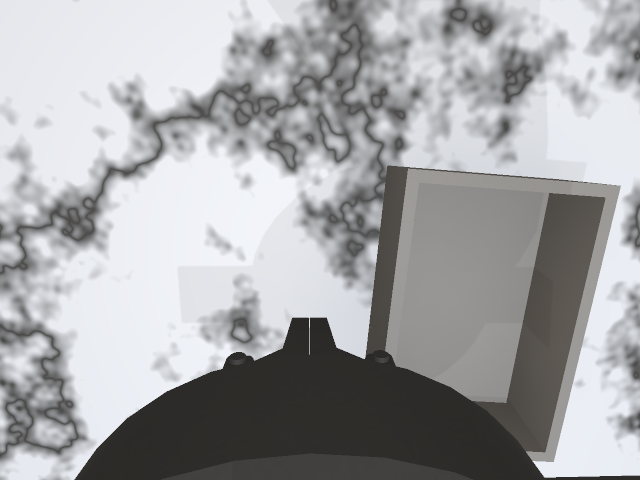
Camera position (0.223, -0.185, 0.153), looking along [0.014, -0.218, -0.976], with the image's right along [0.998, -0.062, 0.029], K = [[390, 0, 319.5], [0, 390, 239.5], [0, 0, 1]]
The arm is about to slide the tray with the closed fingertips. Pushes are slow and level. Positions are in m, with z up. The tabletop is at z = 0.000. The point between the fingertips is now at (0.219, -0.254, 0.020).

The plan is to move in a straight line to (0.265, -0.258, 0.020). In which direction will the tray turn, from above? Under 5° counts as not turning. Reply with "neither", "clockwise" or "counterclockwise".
counterclockwise

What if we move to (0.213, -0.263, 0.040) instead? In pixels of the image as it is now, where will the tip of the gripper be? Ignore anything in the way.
(295, 398)

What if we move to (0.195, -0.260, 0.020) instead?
(247, 363)

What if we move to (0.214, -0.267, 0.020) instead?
(300, 375)

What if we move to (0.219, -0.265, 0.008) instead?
(311, 354)

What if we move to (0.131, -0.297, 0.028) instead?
(82, 478)
